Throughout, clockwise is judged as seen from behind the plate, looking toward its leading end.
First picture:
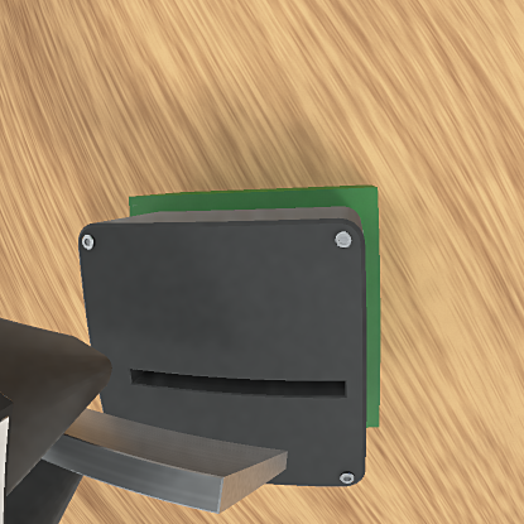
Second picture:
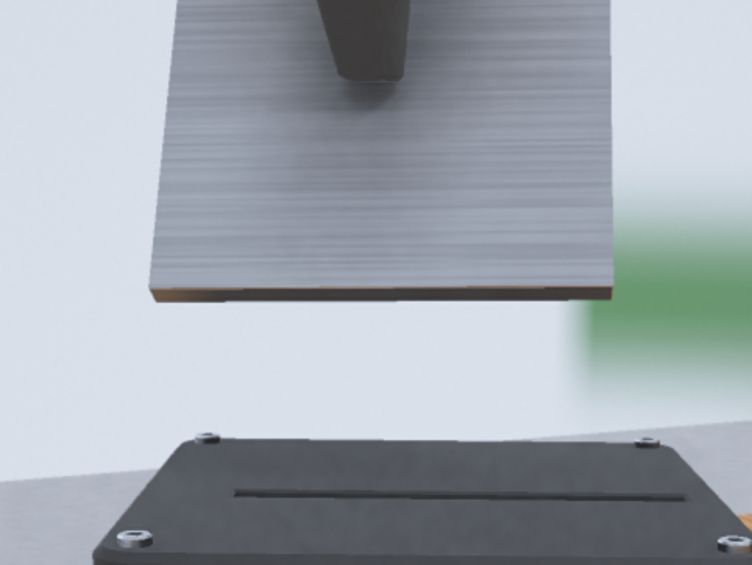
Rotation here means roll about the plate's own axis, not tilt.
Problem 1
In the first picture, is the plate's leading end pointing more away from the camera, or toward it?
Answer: Away

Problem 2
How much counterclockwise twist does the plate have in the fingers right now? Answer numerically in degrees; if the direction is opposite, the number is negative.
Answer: +23
